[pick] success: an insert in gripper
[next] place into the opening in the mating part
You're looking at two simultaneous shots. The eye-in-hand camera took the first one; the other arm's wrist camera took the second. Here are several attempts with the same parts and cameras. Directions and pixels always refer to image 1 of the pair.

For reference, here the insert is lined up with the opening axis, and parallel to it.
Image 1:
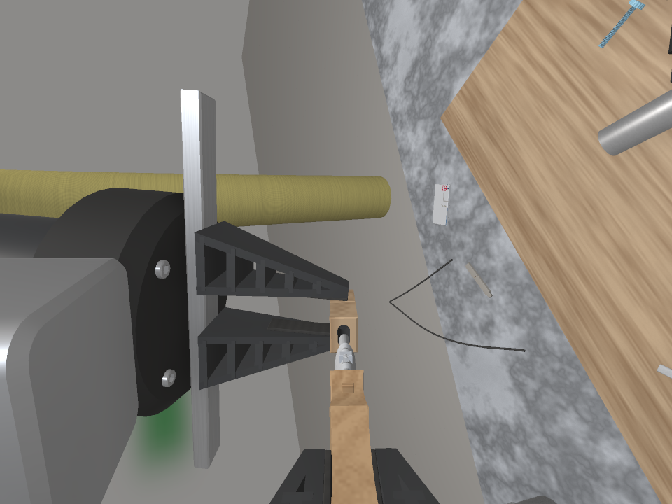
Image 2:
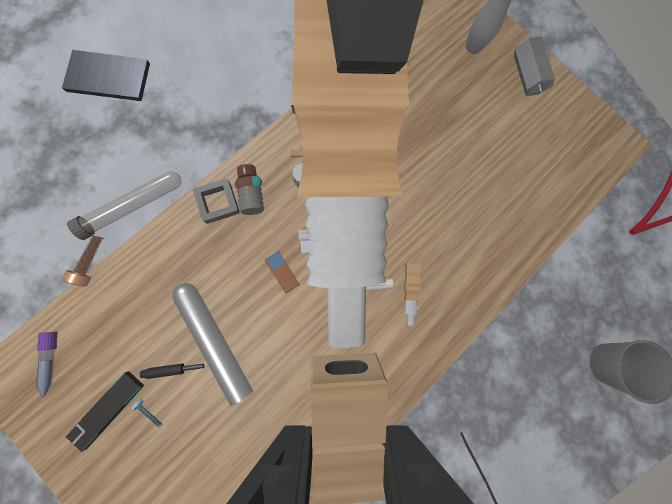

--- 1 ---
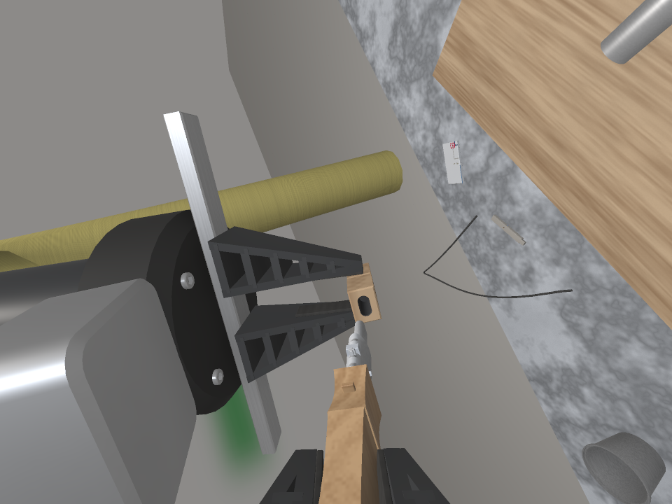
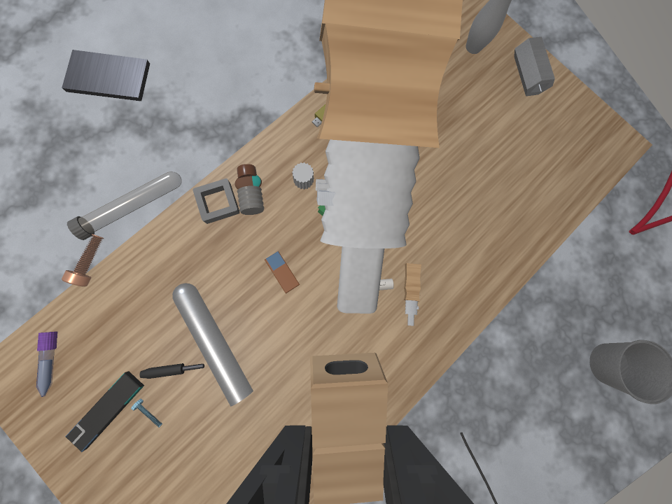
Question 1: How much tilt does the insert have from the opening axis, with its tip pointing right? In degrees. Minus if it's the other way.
+4.6

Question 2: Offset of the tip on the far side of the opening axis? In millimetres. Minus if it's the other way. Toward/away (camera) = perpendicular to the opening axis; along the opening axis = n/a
+1.5

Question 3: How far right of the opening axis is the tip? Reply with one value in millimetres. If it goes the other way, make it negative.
-1.8
